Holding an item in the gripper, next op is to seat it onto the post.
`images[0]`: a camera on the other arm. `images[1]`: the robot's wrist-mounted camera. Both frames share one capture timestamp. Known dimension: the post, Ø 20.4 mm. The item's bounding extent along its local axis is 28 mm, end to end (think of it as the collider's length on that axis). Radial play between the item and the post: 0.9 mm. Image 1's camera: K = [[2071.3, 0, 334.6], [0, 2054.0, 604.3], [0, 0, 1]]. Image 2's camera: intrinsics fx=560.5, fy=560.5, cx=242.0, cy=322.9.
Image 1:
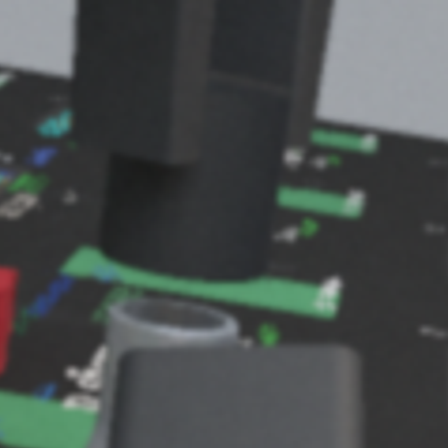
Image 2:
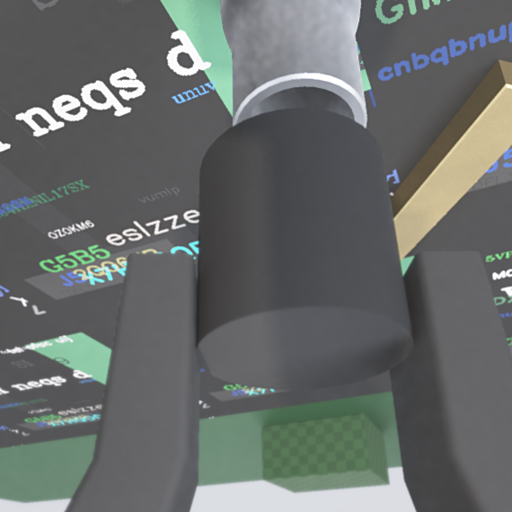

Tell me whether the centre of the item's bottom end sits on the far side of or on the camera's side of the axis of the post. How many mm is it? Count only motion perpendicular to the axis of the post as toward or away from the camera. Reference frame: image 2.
Far side, 1 mm

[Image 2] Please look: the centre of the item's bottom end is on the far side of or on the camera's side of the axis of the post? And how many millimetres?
Far side, 1 mm

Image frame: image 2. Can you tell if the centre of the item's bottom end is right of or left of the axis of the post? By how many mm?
Left, 2 mm

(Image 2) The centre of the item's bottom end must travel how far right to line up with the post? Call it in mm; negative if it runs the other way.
2
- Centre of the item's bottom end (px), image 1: (182, 262)
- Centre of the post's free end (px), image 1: (174, 315)
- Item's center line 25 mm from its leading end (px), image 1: (204, 103)
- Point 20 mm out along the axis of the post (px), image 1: (191, 190)
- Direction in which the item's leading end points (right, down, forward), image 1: [-0.16, 0.92, 0.35]
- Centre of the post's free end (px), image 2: (299, 130)
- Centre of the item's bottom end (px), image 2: (290, 177)
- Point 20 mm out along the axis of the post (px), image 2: (308, 240)
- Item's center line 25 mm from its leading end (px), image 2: (301, 331)
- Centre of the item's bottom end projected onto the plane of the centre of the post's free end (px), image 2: (287, 134)
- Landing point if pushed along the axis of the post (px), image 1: (175, 313)
